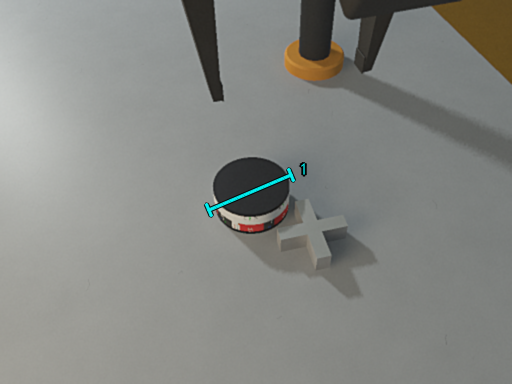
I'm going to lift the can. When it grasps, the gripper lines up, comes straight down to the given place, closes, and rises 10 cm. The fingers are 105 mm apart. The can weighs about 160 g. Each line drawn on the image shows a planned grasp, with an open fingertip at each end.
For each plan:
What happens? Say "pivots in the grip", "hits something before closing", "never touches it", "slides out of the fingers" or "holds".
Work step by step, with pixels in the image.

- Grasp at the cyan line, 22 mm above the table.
Open fingertips: (208, 210) and (291, 174)
Way in: clear.
The fingers overlap it by 13 mm from their tips.
Width at the pads: 84 mm
Once gripped, the pads press on it head-on.
Weight: about 160 g
Center of mass: (251, 194), 1 mm horizontally from the middle of where it's gripped
The pads can hold that.
Answer: holds
